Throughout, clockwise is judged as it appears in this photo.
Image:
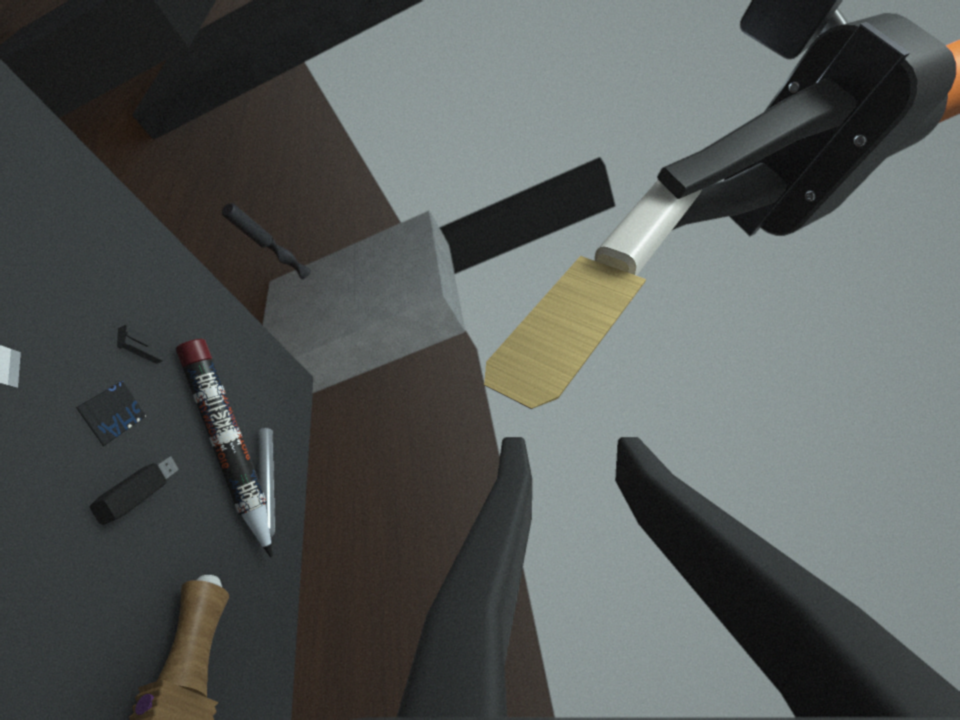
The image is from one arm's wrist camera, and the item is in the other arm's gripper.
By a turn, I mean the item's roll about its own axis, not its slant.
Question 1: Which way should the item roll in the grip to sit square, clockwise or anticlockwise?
Clockwise
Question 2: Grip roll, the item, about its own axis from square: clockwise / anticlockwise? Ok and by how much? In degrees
Anticlockwise, 18°
